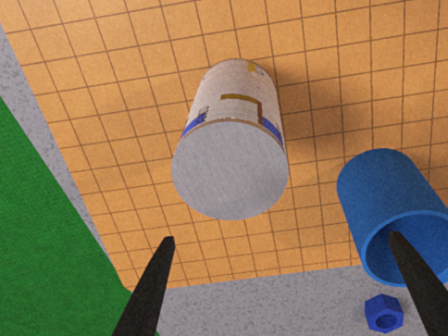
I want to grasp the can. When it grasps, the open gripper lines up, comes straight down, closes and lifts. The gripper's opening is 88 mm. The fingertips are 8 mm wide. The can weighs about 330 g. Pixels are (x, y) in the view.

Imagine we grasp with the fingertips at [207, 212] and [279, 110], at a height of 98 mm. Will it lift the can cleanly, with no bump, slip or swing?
Yes.
